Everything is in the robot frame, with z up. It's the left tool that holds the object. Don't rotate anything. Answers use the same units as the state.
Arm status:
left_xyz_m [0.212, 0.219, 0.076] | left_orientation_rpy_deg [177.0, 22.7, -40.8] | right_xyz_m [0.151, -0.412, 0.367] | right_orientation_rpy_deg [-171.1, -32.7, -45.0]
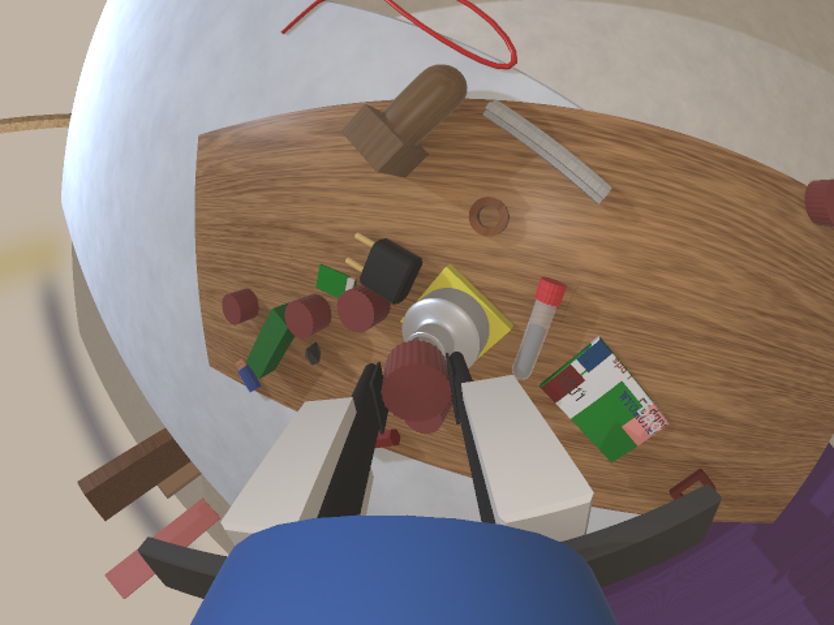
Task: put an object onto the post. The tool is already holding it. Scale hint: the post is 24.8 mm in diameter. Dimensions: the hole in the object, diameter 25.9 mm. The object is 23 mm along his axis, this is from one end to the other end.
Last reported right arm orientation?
[-171.1, -32.7, -45.0]

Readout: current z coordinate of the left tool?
0.076 m
